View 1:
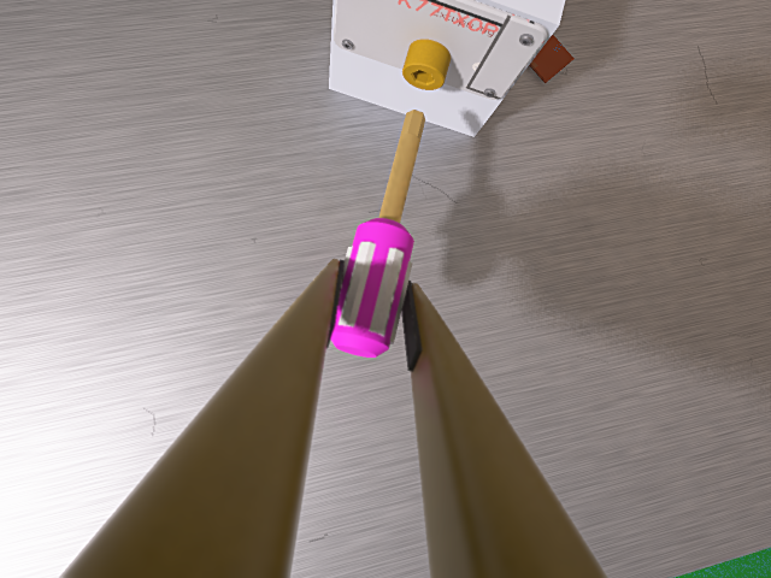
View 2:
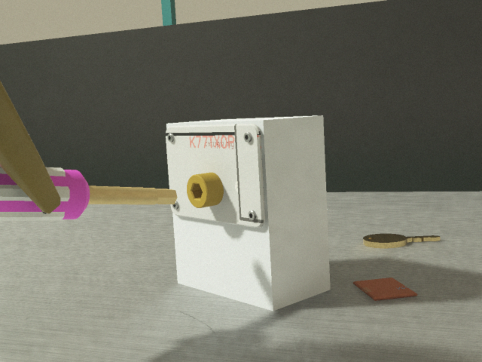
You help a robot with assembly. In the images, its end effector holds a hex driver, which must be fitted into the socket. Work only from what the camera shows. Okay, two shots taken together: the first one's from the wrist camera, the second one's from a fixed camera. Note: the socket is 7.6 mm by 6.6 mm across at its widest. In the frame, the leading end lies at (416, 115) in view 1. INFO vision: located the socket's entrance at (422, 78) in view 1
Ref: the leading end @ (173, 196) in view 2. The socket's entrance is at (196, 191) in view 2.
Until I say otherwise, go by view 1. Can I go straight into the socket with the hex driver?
Not yet. Tilt the hex driver's back end 9° farther from the camera, pivoting on its leading end. Roll it 3° counterclockwise, as seen from its back end. Shift the hex driver 1.3 mm left. Then push it straight in.
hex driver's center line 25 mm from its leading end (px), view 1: (399, 179)
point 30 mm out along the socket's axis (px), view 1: (399, 158)
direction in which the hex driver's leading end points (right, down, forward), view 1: [0.23, -0.93, 0.30]
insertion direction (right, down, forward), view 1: [0.27, -0.95, 0.15]
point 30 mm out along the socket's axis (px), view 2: (137, 201)
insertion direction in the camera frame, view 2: [0.74, -0.12, 0.66]
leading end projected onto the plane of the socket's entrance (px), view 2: (198, 192)
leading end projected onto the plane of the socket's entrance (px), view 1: (426, 79)
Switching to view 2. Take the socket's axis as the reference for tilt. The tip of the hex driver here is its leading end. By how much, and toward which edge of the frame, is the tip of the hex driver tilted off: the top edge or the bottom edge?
9° toward the bottom edge
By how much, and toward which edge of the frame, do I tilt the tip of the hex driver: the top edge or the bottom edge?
9° toward the top edge
